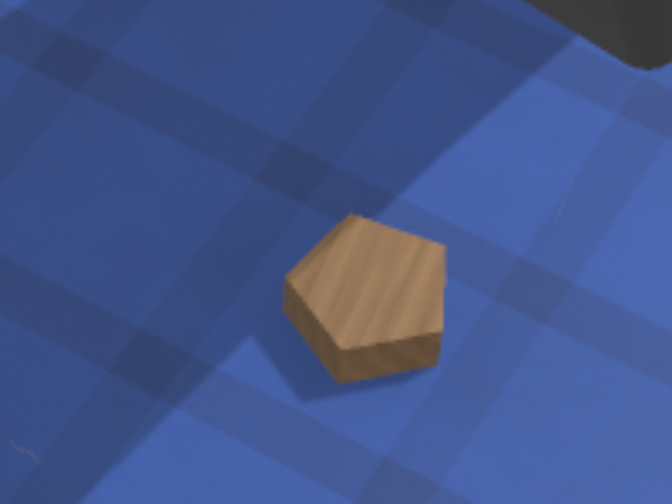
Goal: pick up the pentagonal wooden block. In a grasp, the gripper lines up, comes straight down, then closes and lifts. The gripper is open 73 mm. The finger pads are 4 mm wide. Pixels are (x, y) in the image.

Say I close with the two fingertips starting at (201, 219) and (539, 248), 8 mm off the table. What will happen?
It slips out as the fingers close.
